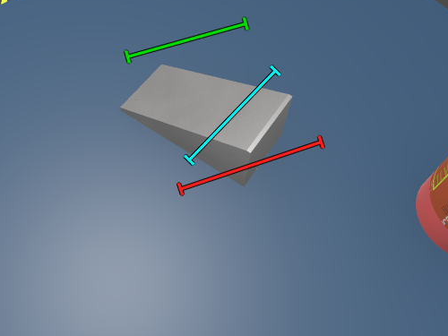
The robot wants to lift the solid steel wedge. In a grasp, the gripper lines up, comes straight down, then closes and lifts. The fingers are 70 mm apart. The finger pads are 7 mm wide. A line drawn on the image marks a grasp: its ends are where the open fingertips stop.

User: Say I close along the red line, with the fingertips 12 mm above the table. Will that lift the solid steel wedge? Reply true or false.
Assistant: false
